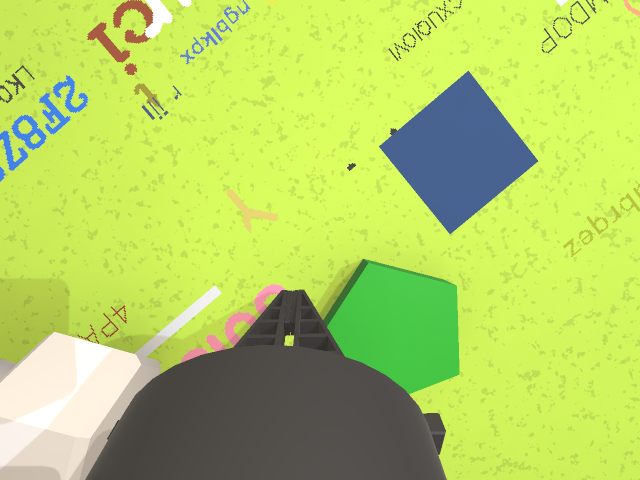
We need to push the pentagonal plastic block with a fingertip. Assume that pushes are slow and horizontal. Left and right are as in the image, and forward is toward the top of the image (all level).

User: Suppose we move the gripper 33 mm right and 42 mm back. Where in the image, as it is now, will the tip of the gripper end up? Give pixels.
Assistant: (364, 386)

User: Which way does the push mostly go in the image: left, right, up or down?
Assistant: down

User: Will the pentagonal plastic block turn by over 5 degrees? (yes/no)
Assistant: yes
